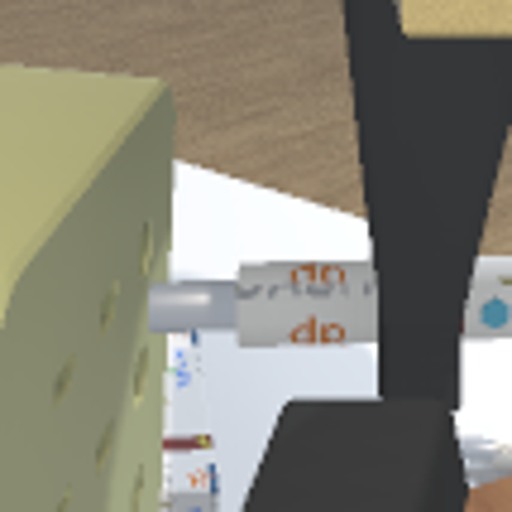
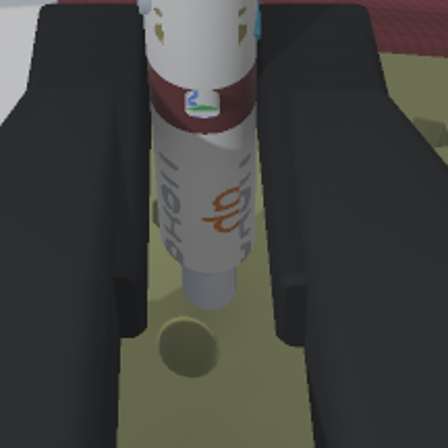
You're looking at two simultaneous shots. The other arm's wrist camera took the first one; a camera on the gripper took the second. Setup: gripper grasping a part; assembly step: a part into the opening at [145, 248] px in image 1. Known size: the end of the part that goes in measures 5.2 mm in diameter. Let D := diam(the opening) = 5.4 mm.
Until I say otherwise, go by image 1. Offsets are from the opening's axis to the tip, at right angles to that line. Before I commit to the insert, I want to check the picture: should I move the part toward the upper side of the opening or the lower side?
Move it toward the upper side in the picture.

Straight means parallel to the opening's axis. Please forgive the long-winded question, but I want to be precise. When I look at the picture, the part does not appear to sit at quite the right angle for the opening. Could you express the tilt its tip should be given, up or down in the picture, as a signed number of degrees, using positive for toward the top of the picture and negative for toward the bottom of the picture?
+6°

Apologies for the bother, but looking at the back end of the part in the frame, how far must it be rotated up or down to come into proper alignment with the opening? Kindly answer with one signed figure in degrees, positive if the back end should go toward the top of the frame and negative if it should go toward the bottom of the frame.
-6°

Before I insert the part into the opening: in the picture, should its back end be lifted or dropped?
Dropped

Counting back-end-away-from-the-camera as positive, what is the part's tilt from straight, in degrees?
6 degrees

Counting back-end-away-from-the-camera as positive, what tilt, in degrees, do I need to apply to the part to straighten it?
-6 degrees

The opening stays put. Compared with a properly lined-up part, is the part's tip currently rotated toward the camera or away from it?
The tip is rotated 6° toward the camera.
